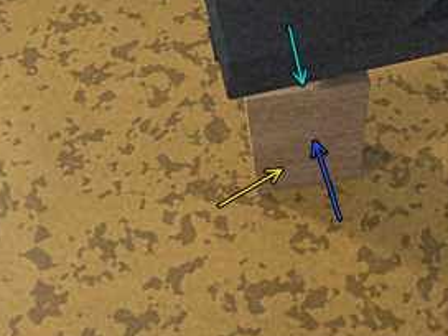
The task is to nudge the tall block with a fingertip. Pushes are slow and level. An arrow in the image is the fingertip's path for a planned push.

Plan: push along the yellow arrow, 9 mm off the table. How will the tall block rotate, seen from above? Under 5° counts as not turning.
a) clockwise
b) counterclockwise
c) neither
c
